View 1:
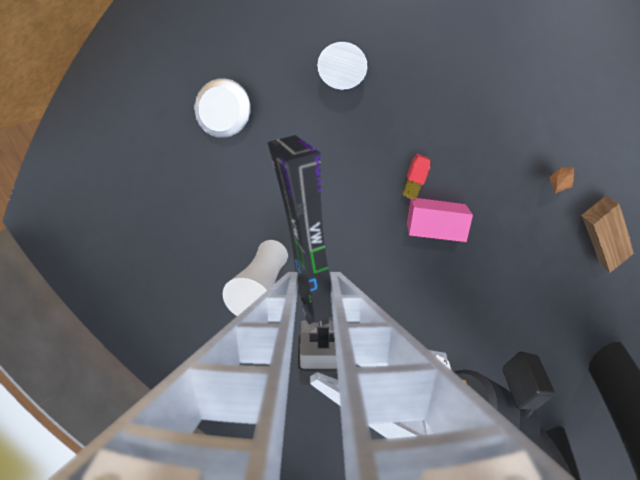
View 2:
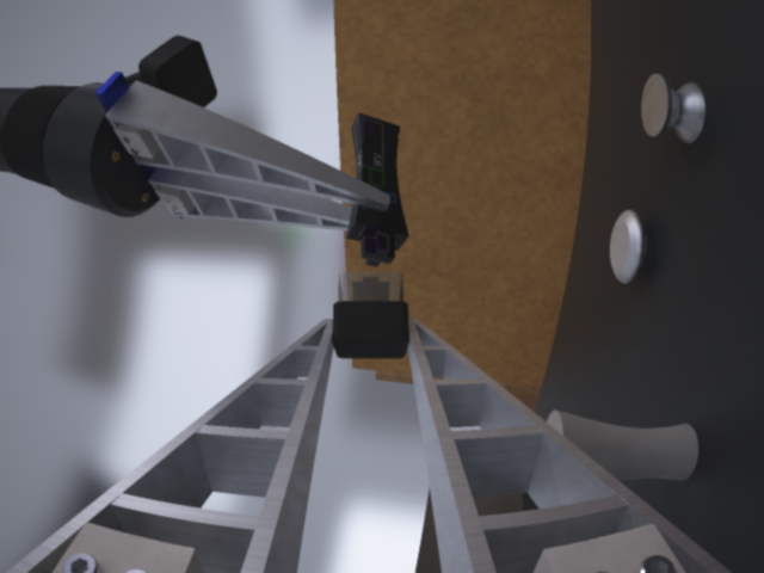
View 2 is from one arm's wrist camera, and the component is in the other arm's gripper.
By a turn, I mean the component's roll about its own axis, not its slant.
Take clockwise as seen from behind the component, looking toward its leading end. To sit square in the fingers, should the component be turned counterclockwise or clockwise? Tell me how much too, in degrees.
23 degrees clockwise
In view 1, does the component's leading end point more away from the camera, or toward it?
Away
